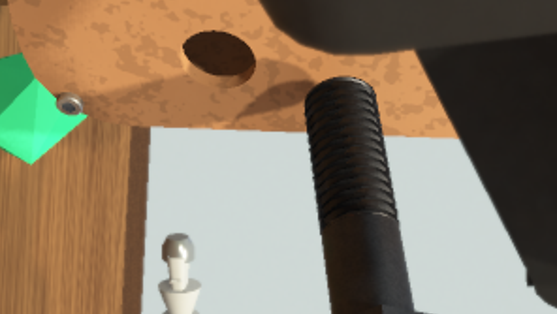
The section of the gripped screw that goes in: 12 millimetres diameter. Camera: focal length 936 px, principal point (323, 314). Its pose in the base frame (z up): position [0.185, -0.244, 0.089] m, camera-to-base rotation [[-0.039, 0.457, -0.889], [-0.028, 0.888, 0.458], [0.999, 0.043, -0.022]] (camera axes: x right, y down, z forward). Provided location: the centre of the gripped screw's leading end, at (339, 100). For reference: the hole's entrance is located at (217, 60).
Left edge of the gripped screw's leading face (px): (304, 100)
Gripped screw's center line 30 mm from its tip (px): (364, 256)
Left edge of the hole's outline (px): (179, 55)
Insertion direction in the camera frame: [0.05, -0.84, 0.54]
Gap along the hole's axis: 6.3 mm
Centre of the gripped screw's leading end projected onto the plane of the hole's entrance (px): (341, 72)
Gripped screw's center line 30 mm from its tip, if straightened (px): (331, 250)
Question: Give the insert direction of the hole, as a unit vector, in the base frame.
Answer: [-0.86, -0.50, 0.00]
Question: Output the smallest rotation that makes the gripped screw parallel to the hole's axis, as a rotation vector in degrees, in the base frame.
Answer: [-5, 8, -3]
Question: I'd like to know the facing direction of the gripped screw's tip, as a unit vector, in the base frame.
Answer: [-0.83, -0.54, -0.16]
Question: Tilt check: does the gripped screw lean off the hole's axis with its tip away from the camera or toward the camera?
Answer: Toward
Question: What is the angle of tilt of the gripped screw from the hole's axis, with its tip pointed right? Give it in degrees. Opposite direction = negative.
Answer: -9
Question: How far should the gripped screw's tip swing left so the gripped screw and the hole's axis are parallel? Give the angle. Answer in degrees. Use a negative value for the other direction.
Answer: -9
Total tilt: 10 degrees
